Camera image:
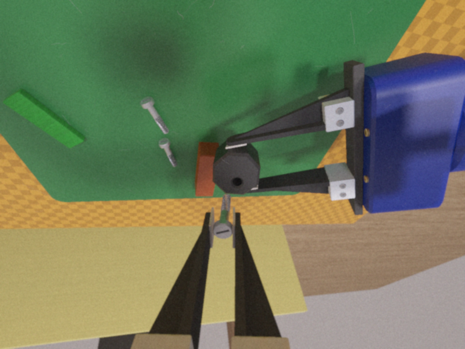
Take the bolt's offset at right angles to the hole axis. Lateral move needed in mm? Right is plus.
7 mm
